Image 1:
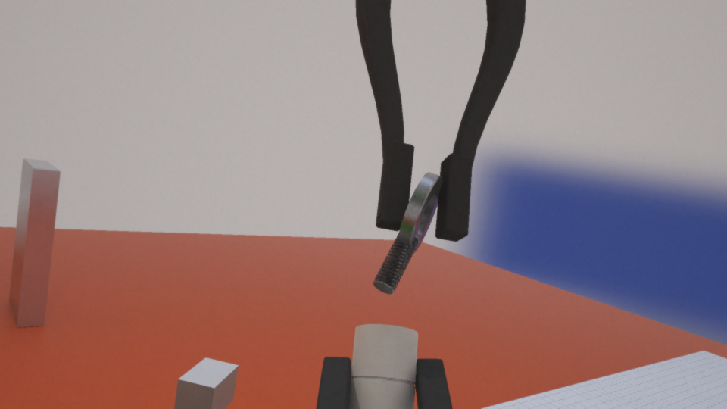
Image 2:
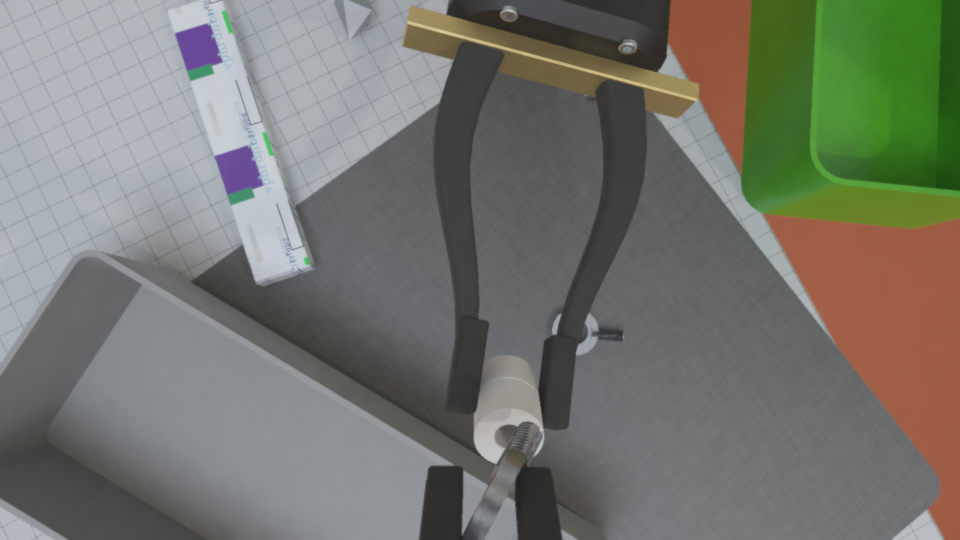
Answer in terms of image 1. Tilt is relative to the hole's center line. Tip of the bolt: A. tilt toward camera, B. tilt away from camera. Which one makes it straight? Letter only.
B

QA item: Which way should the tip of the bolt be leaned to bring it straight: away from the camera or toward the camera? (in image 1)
The tip should be leaned 6.3° away from the camera.

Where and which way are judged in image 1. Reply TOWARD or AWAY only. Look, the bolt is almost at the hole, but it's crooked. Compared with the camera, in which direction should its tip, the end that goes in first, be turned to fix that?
AWAY

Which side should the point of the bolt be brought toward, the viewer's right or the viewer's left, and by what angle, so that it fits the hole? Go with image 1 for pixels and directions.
The viewer's right, 20.8°

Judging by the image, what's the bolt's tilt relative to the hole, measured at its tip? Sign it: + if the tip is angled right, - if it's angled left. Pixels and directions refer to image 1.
-20.8°

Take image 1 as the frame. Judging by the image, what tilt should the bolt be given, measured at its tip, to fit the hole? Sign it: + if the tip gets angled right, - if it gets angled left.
20.8°

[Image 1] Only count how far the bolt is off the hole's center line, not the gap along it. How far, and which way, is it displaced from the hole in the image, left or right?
1.8 mm left

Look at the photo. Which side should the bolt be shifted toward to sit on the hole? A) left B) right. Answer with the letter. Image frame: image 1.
B

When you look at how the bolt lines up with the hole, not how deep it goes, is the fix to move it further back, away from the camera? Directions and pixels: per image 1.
Yes
